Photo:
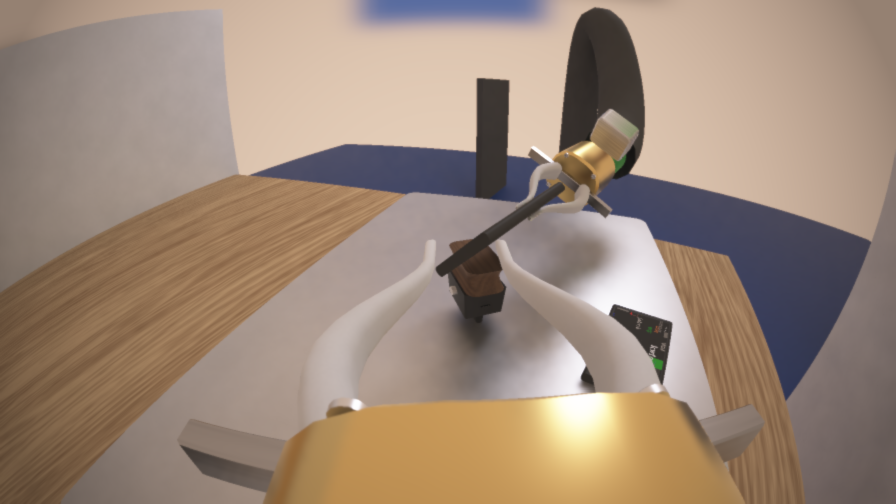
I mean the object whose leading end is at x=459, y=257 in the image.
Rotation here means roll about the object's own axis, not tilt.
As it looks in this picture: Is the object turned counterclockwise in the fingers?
no
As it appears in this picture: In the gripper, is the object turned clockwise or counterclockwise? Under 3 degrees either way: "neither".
clockwise
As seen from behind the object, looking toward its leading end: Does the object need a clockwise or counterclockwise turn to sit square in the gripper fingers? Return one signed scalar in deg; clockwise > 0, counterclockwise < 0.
18.5
